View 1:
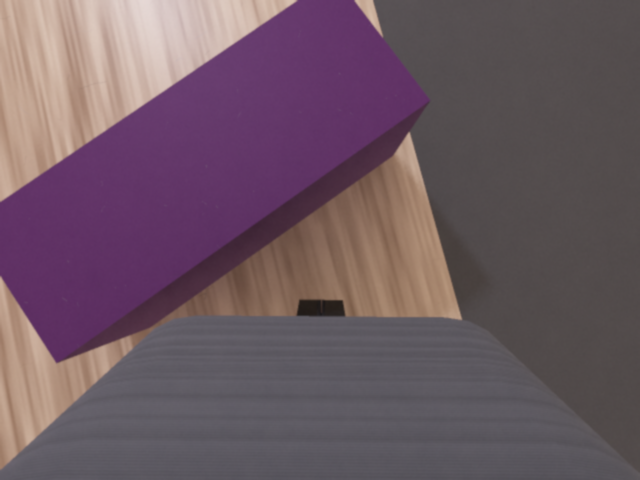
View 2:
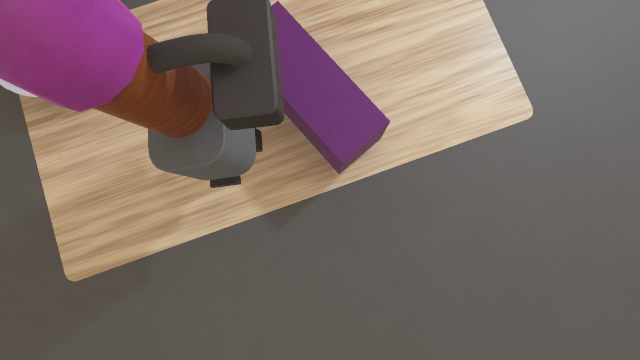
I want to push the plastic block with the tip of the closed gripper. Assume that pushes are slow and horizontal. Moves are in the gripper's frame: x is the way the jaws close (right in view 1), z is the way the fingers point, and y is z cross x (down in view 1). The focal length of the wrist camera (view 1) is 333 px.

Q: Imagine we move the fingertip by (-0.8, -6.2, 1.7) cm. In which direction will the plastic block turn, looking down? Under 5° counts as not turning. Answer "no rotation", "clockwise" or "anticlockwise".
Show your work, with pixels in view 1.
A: The push goes from (321, 310) to (304, 166).
In view 1, it goes mostly up.
The center of mass is at (226, 182). Projected to the push's height, it's at (235, 190).
The push's line passes right of the center of mass.
Pushing up, right of the center of mass, turns it counterclockwise.
Answer: anticlockwise
